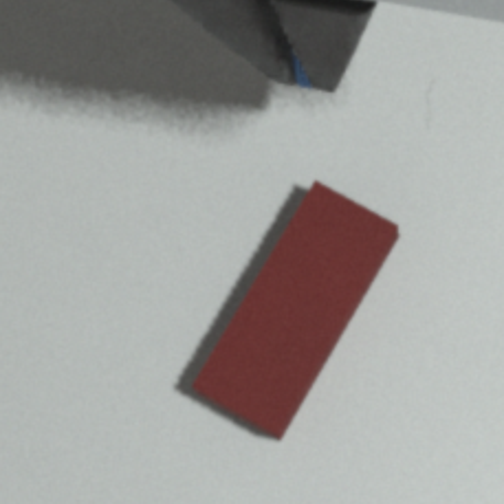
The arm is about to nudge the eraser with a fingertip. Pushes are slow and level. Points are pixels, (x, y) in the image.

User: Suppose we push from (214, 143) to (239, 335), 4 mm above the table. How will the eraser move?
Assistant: It slides, and turns counterclockwise by about 20° (seen from above).
